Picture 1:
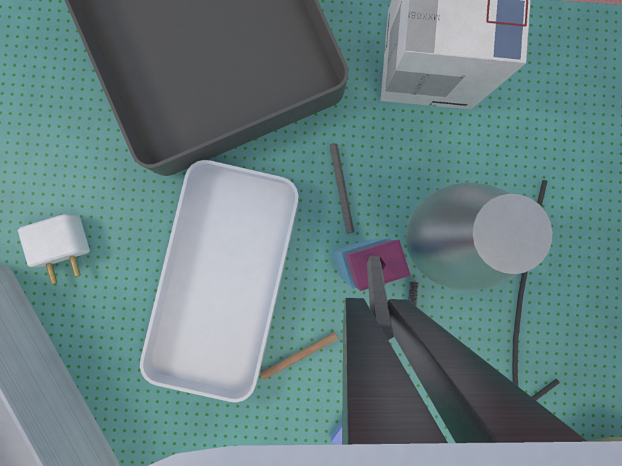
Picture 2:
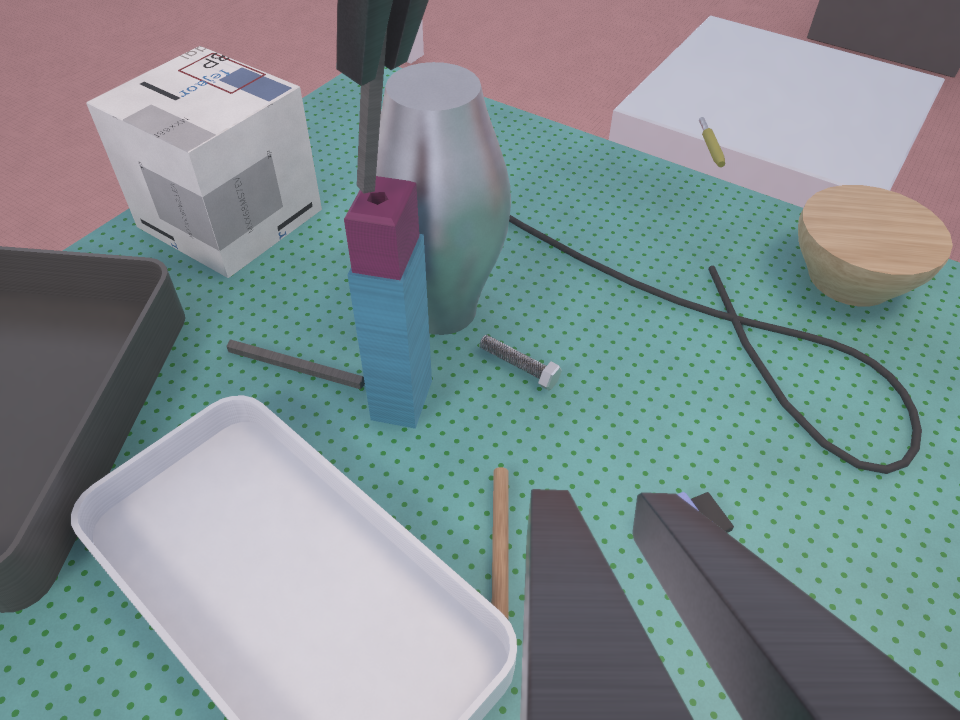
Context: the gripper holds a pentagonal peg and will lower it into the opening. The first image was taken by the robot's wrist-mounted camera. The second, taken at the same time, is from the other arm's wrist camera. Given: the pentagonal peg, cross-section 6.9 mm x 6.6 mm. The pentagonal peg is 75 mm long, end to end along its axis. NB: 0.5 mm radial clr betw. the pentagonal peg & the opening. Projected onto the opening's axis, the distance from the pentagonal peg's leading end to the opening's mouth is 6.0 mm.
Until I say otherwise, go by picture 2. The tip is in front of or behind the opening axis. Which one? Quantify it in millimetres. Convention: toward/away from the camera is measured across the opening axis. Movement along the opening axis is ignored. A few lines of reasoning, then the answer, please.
Tip at (366, 186), opening at (377, 197)
Gap along the axis ≈ 6.0 mm
Pushed straight in, it lands at (368, 200)
Its miss has a component of 1.8 px toward the viewer
Scale that way ≈ 1.64 px/mm
Offset = 1.8 / 1.64 = 1.1 mm
So: 1.1 mm in front
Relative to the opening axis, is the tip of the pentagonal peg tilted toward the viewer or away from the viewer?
Away
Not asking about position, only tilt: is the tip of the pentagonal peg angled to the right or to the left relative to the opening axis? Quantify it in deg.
7° left
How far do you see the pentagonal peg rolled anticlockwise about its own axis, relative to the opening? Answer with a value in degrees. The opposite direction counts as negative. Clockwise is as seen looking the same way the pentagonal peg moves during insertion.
-19
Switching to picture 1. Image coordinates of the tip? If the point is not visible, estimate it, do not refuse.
(374, 261)
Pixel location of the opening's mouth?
(378, 265)
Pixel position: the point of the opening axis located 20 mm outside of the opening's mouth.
(386, 267)
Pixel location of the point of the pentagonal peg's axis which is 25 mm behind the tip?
(376, 278)
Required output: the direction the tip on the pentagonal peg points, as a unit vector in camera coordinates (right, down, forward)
[0.12, -0.22, 0.97]
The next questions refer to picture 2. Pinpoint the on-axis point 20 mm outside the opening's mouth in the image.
(372, 150)
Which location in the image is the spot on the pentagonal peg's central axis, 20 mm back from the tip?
(369, 148)
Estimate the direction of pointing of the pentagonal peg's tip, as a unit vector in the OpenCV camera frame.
[-0.17, 0.45, 0.88]
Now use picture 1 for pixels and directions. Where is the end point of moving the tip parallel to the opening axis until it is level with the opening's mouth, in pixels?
(372, 261)
